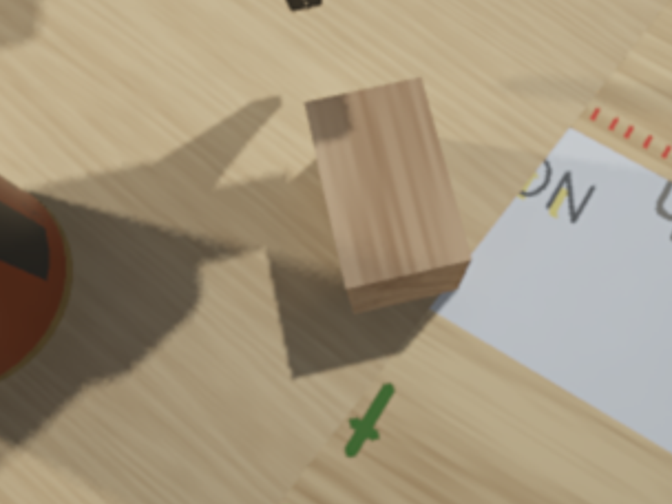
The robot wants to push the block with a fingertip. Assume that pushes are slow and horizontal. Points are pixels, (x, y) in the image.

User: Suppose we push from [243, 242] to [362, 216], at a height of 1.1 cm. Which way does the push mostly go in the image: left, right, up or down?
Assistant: right

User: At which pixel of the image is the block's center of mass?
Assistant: [385, 201]

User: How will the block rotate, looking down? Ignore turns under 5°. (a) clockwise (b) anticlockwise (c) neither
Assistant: c
